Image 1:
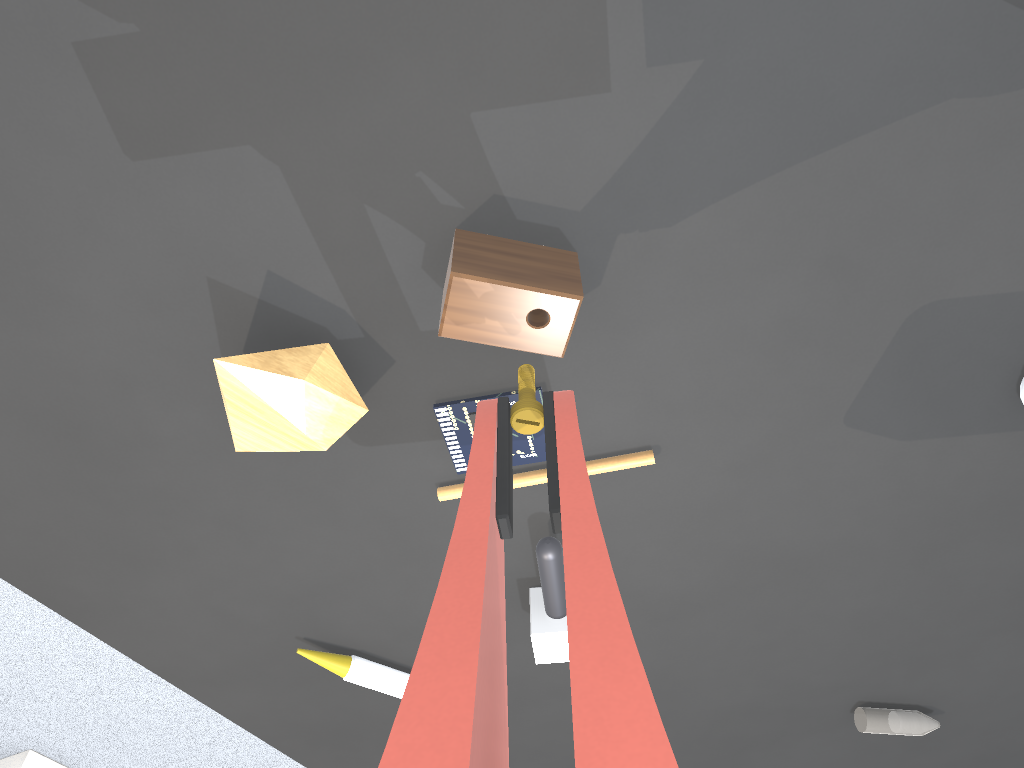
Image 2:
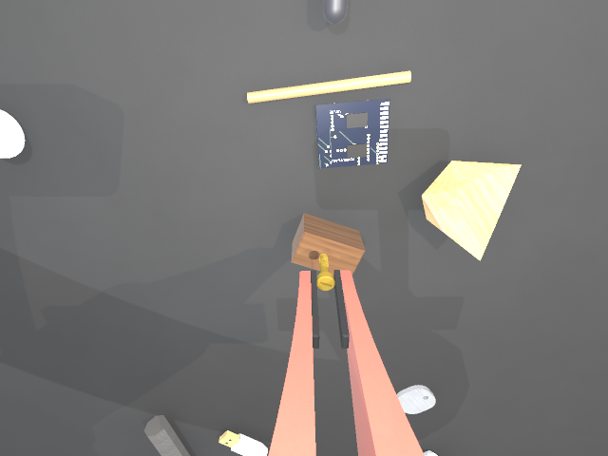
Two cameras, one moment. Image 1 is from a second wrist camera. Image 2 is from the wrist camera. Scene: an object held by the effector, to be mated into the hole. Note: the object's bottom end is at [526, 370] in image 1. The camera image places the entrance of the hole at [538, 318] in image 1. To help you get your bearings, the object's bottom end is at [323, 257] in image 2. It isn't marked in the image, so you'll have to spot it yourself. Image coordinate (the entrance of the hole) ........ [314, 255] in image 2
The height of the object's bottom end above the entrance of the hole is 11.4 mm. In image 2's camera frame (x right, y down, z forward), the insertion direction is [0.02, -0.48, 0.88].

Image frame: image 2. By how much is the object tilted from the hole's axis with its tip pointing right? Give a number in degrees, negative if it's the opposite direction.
0
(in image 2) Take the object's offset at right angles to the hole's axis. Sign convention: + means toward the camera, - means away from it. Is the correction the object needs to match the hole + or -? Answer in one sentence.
The correction is -.
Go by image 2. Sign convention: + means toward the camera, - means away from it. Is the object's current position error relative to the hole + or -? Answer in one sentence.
The error is +.
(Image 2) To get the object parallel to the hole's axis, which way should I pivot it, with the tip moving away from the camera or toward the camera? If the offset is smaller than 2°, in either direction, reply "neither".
away
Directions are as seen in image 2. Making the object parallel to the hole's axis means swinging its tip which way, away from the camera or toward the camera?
away
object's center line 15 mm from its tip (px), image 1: [527, 409]
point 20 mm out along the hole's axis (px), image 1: [541, 370]
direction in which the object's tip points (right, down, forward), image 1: [-0.01, -0.59, 0.81]
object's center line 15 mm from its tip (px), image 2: [325, 277]
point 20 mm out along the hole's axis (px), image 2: [315, 279]
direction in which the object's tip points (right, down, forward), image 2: [0.02, -0.53, 0.85]
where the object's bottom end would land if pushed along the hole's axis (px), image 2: [322, 244]
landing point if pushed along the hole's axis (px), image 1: [525, 341]
